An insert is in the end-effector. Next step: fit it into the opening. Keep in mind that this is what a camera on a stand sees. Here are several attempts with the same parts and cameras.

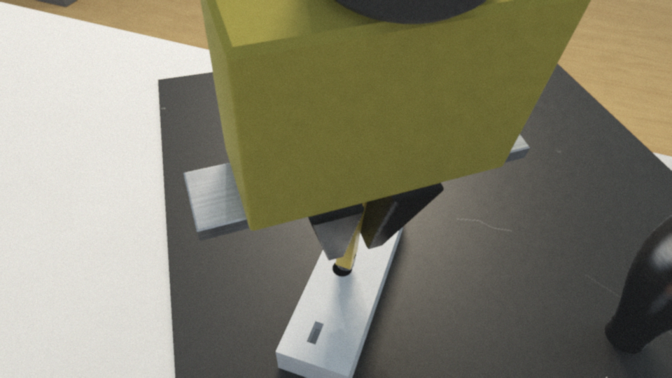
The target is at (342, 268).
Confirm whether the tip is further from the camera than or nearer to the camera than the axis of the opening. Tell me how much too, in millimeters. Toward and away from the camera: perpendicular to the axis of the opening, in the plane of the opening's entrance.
Further, 1 mm
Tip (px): (345, 263)

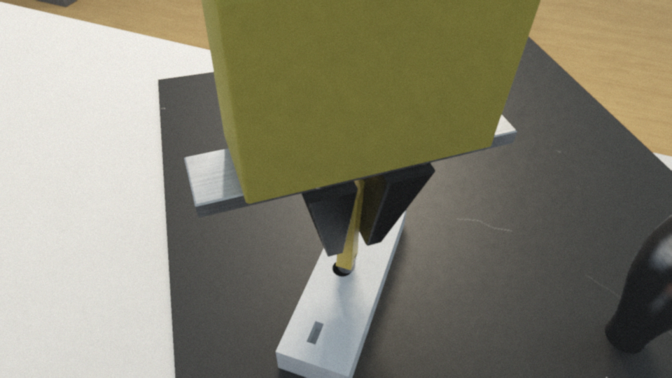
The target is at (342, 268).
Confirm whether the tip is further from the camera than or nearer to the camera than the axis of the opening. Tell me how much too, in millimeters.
0 mm
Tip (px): (346, 266)

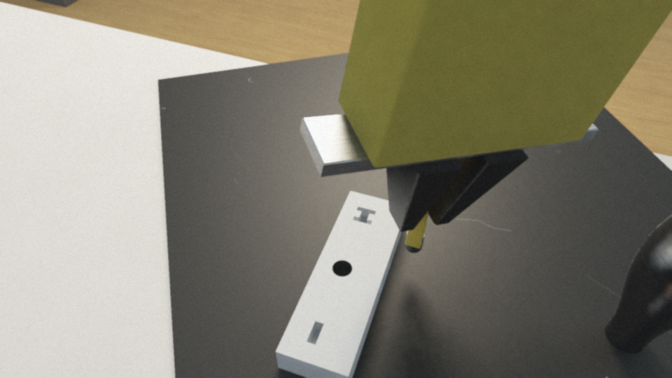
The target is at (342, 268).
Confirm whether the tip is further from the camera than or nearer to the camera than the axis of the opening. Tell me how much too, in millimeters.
Further, 16 mm
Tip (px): (413, 247)

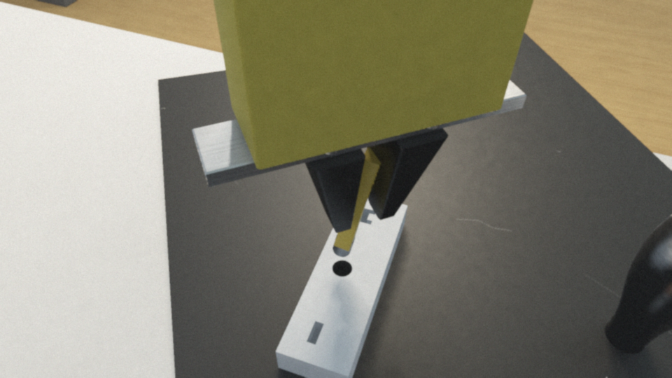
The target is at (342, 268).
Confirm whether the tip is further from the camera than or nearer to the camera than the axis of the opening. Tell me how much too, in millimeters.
Further, 2 mm
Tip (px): (340, 251)

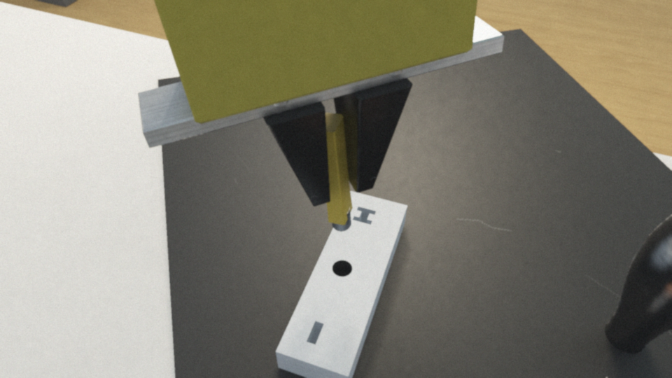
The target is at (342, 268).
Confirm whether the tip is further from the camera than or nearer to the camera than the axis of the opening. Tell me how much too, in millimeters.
Further, 2 mm
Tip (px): (341, 225)

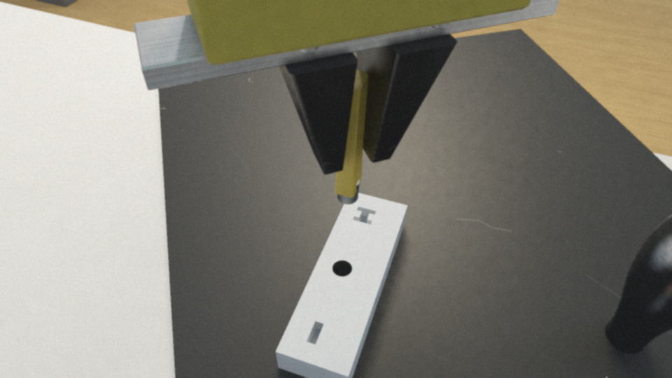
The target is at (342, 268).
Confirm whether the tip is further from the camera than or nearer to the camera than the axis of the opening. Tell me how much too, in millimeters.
Nearer, 3 mm
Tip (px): (347, 197)

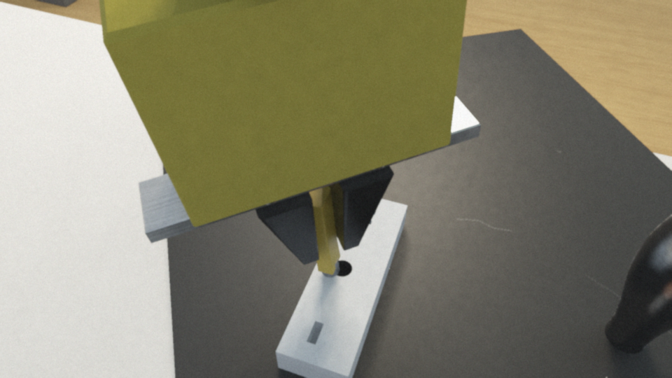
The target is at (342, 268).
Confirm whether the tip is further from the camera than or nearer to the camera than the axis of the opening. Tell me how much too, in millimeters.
Nearer, 2 mm
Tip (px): (330, 270)

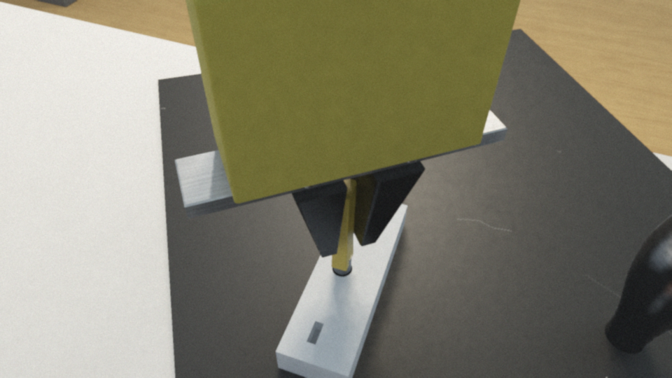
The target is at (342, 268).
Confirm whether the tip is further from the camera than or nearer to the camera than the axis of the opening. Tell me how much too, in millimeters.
0 mm
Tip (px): (342, 268)
